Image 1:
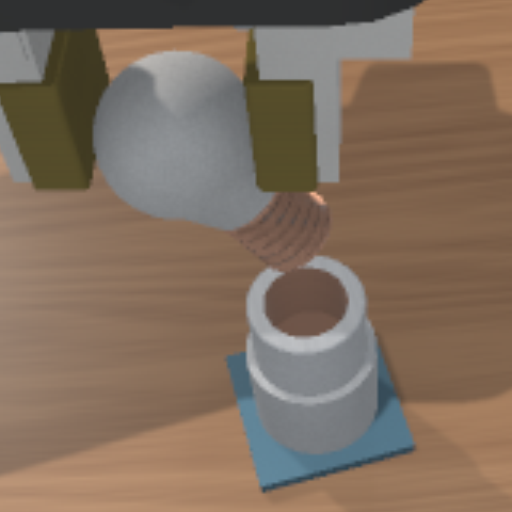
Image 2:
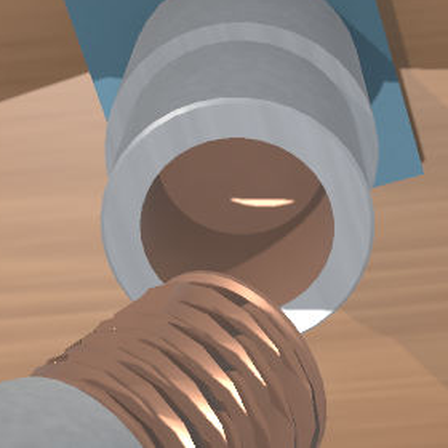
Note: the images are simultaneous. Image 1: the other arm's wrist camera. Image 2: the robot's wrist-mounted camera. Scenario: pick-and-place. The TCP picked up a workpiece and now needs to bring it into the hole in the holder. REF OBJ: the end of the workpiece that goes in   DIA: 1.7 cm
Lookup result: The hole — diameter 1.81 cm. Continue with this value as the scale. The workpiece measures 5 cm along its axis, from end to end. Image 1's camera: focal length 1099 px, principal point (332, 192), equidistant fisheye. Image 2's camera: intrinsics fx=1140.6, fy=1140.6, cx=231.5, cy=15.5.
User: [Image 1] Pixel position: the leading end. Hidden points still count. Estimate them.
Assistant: (299, 236)
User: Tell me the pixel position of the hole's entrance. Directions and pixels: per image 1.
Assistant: (305, 301)
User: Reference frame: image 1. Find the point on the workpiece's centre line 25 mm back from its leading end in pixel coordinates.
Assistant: (216, 167)
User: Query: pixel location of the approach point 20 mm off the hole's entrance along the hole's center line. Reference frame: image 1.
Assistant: (299, 244)
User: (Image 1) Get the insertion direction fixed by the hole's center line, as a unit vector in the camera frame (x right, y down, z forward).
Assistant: [0.05, 0.65, 0.76]
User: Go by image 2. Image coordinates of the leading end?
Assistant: (233, 372)
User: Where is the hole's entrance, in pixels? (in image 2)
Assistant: (237, 228)
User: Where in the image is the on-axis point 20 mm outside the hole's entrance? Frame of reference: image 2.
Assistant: (230, 346)
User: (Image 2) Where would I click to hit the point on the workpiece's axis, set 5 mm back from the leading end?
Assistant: (193, 406)
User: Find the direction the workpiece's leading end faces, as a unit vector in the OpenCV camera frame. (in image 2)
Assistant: [0.57, -0.24, 0.79]
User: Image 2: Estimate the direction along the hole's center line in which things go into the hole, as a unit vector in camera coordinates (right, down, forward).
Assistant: [0.03, -0.27, 0.96]
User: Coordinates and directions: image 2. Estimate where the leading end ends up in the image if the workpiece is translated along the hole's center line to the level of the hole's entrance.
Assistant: (240, 231)
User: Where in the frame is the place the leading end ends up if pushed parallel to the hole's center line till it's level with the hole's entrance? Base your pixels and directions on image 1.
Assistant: (307, 303)
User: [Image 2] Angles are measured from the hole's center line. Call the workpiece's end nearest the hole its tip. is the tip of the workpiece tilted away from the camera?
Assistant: no
